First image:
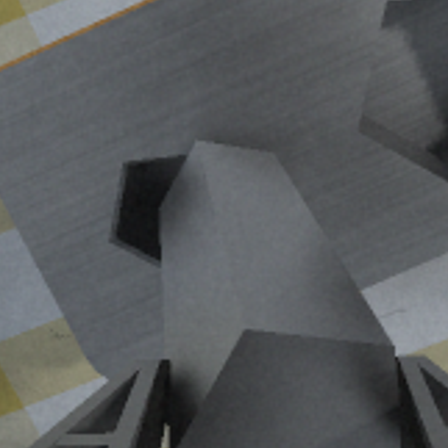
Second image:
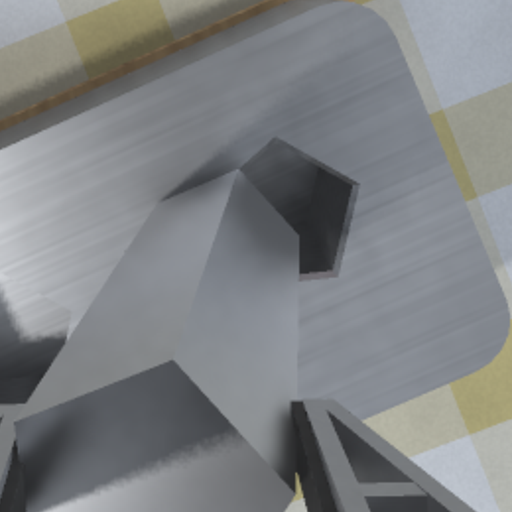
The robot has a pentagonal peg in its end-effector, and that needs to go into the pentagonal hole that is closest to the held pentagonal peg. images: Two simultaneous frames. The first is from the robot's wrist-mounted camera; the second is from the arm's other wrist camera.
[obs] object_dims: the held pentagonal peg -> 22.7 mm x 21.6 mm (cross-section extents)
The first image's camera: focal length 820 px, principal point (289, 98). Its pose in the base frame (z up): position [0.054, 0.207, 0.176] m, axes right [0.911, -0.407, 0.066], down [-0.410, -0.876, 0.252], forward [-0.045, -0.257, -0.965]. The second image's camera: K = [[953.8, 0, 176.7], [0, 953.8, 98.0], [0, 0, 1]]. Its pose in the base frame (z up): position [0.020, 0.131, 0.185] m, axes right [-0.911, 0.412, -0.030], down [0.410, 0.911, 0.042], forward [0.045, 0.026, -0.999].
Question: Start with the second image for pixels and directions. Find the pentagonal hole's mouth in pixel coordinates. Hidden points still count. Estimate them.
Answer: (283, 217)
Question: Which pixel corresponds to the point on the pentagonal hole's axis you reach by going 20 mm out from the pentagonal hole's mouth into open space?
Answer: (301, 255)
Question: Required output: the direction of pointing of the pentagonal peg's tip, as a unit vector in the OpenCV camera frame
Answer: [0.13, -0.12, 0.98]
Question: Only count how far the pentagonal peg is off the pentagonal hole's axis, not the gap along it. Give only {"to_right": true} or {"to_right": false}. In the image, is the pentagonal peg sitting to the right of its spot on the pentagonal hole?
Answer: {"to_right": false}
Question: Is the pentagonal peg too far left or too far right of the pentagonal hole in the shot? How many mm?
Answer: Left, 10 mm
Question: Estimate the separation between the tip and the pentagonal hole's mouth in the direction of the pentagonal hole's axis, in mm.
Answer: 2 mm
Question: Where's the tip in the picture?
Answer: (222, 242)
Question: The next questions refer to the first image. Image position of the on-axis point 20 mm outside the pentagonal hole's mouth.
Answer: (158, 250)
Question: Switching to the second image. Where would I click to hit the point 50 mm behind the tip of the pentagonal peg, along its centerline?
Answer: (183, 370)
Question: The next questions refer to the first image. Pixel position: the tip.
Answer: (225, 197)
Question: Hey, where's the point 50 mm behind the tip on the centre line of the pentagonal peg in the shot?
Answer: (262, 315)
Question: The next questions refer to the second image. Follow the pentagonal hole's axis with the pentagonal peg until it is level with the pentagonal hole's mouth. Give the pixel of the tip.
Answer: (222, 238)
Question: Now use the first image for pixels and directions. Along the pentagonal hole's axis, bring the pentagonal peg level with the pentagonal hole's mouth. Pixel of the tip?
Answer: (225, 194)
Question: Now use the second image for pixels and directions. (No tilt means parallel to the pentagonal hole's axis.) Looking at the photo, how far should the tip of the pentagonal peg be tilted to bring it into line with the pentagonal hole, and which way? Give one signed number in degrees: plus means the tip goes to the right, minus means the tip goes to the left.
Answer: -7°
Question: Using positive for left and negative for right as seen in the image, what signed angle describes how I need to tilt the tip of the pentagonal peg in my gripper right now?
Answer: 7°
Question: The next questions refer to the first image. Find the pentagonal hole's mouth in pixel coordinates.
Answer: (173, 212)
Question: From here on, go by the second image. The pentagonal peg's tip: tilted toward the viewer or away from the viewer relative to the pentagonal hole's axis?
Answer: Away
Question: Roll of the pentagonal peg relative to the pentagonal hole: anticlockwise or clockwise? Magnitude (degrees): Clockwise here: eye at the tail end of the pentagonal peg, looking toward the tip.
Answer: Clockwise, 18°
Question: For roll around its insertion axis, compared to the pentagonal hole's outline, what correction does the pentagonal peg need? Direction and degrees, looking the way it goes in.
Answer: Counterclockwise 18°
